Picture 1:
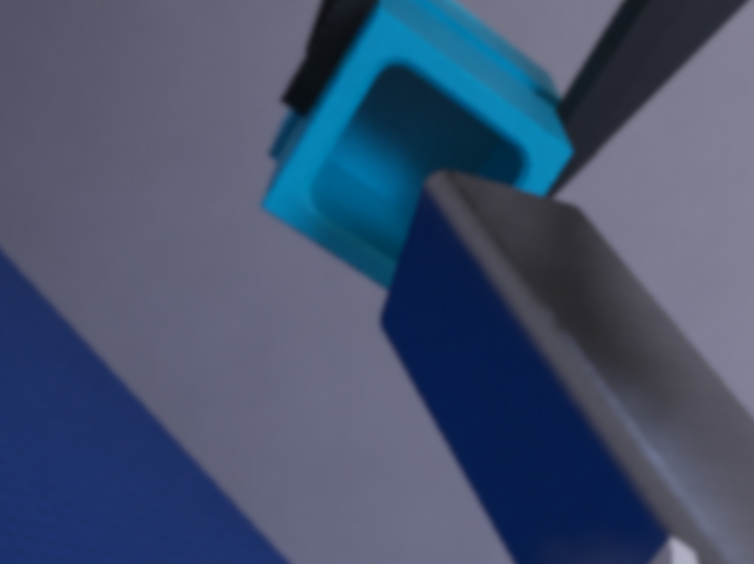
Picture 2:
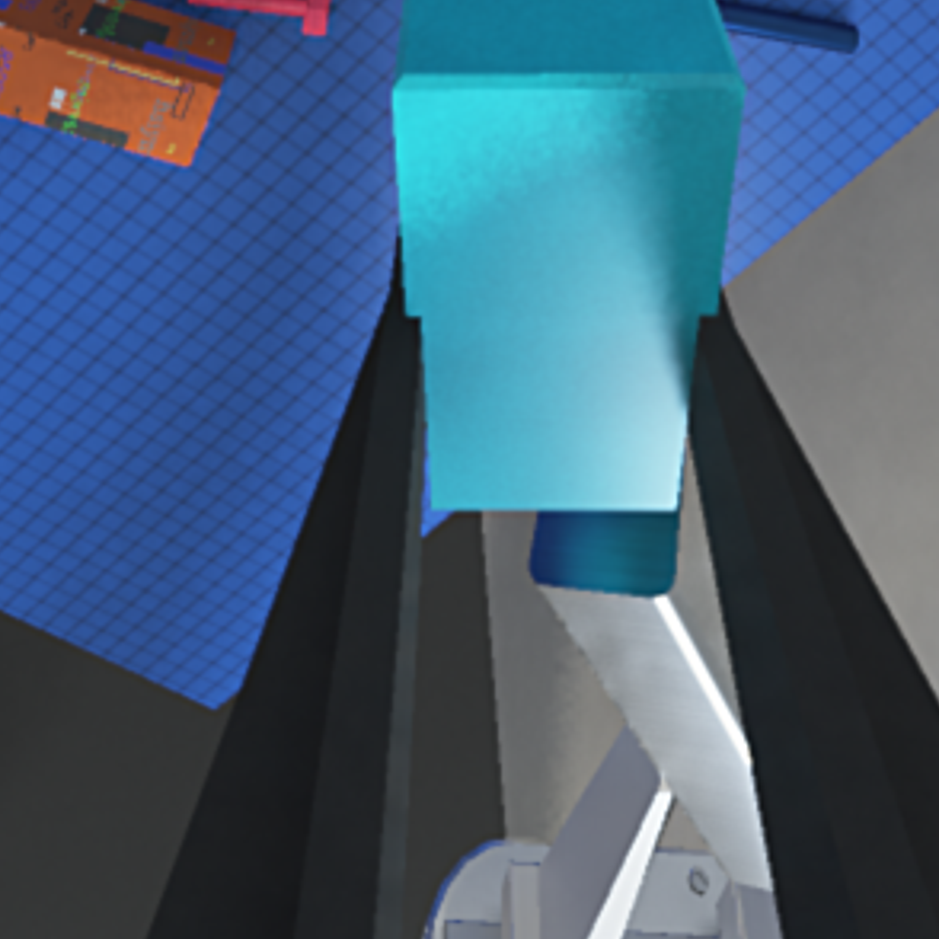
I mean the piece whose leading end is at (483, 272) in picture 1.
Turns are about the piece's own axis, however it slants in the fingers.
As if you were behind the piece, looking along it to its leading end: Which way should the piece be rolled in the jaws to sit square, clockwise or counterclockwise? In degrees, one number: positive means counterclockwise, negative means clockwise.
-15

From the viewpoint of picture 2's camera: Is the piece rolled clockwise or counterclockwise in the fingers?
Clockwise
